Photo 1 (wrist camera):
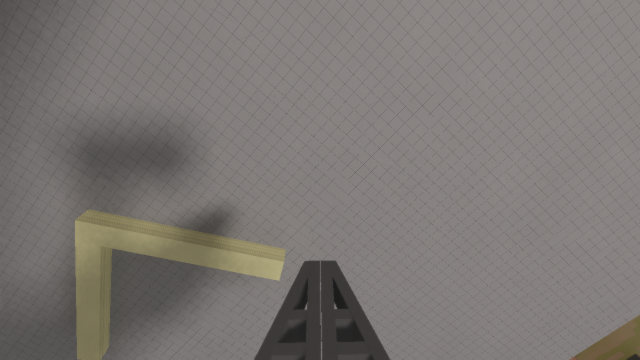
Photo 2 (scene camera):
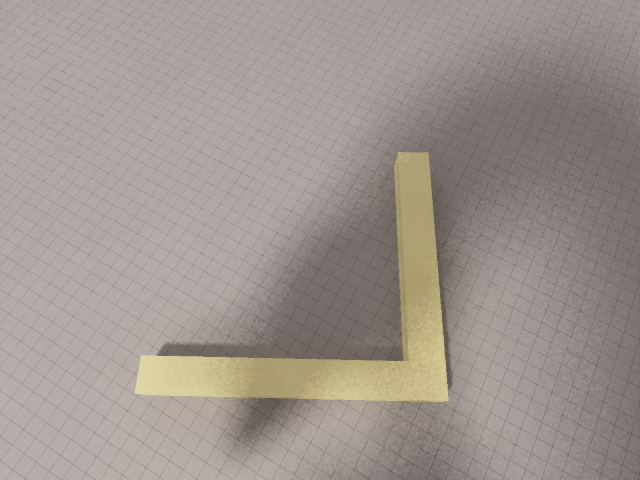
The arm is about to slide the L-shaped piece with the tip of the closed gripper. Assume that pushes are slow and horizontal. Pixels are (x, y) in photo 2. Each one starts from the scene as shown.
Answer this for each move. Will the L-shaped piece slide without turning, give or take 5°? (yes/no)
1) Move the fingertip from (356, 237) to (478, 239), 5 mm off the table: no
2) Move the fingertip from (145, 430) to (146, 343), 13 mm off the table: no
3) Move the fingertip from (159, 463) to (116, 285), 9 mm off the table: no
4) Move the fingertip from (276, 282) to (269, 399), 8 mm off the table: no
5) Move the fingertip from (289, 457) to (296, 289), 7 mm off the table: no
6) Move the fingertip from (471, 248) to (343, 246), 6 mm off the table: no
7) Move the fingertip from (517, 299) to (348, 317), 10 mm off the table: yes
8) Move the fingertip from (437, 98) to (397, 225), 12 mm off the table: yes
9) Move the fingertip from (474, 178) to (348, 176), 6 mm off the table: no
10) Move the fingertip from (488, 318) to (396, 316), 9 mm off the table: yes
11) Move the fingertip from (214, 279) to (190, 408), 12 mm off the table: no
